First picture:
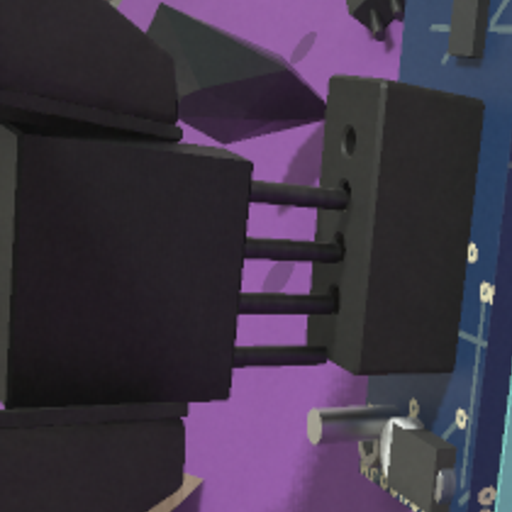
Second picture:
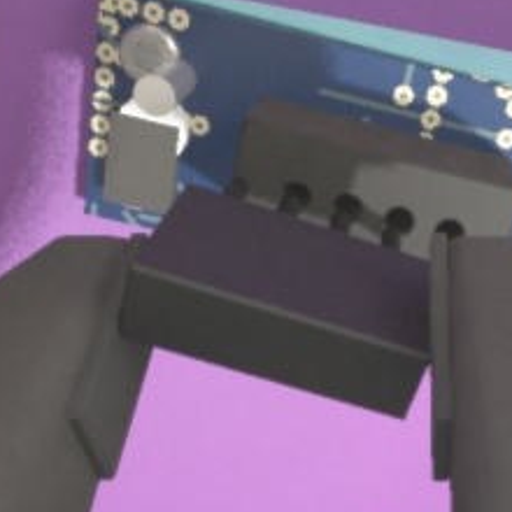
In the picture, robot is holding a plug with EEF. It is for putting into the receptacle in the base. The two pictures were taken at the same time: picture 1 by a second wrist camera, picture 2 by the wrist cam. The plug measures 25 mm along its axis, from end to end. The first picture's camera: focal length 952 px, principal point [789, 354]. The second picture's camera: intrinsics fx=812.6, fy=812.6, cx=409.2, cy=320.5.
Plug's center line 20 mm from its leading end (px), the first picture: [78, 269]

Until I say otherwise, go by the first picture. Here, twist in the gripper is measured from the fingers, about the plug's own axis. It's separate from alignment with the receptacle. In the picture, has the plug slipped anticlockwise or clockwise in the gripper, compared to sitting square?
clockwise

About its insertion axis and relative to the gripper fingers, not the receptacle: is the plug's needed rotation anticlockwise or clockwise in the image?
anticlockwise
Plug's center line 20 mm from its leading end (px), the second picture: [284, 314]

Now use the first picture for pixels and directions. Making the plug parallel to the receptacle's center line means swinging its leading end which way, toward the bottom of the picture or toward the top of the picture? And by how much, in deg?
Down, 0.9°

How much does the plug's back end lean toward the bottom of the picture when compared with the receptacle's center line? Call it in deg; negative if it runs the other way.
+0.9
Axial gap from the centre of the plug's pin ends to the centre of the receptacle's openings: 0.6 mm
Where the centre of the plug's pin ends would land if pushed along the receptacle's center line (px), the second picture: [316, 209]
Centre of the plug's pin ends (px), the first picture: [332, 278]
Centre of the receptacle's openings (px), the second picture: [372, 215]

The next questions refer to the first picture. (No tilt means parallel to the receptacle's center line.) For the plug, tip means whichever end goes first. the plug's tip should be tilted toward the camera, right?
yes

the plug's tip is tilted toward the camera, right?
no
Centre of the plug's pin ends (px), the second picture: [316, 212]
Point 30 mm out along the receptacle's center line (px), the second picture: [354, 380]
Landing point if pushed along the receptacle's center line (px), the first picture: [339, 279]
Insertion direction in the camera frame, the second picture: [0.00, -0.47, 0.88]
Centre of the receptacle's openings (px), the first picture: [340, 222]

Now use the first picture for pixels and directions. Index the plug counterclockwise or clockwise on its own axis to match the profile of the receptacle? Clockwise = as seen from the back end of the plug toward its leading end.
Counterclockwise

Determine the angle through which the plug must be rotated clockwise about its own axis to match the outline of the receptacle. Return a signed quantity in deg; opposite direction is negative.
-4.9

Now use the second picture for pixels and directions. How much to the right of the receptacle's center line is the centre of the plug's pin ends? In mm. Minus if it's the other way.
-5.4

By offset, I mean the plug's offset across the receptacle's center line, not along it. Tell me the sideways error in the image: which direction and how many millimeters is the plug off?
Left, 5.4 mm
